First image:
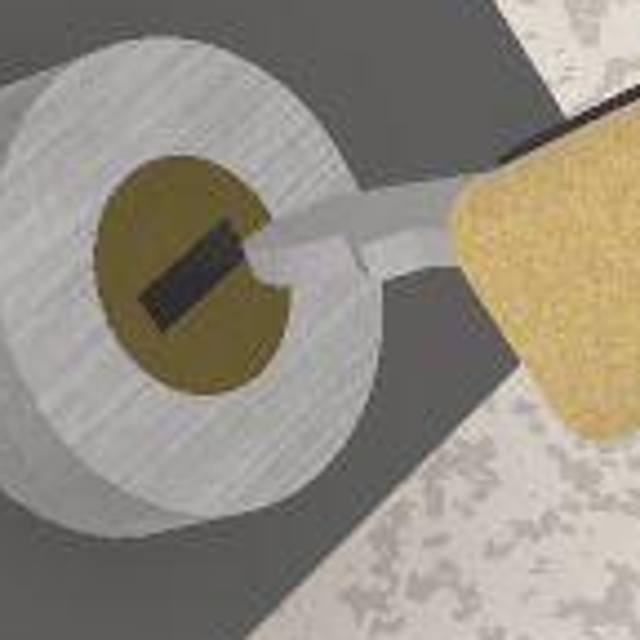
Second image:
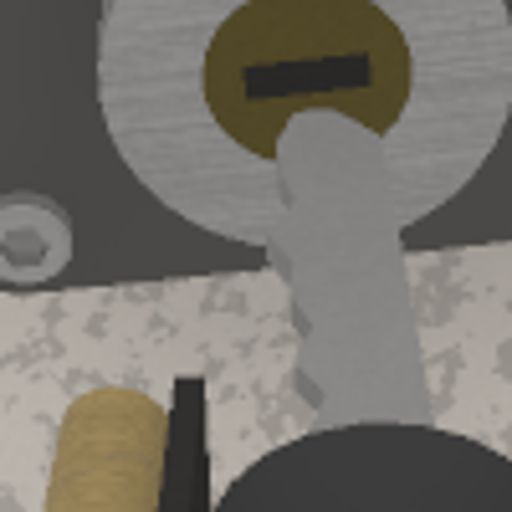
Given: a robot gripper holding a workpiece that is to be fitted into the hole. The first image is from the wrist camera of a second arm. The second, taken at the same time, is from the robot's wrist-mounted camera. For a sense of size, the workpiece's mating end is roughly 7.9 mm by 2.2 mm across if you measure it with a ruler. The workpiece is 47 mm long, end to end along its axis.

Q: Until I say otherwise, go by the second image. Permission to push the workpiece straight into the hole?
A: No. Swing the workpiece's rear end 2.8° left and 7.3° closer to the camera, pivoting on its tip. Roll it 4.7° counterclockwise, as seen from its rear end. Then push it straight in.
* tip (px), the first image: (261, 251)
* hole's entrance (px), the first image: (194, 275)
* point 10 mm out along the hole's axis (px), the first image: (301, 242)
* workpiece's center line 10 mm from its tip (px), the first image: (389, 233)
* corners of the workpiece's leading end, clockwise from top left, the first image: (240, 244), (266, 224), (282, 259), (256, 279)
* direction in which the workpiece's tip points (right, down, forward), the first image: [-0.71, 0.07, 0.70]
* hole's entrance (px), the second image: (307, 76)
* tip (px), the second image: (313, 124)
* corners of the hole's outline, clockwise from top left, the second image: (242, 66), (368, 51), (372, 86), (247, 100)
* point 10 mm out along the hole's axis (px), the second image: (313, 156)
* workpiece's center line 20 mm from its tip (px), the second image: (347, 338)
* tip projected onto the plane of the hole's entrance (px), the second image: (309, 74)
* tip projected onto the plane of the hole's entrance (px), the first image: (194, 272)
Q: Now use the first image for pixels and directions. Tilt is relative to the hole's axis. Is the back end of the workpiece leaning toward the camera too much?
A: No
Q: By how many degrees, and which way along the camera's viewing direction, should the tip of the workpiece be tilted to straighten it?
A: 5.0° away from the camera
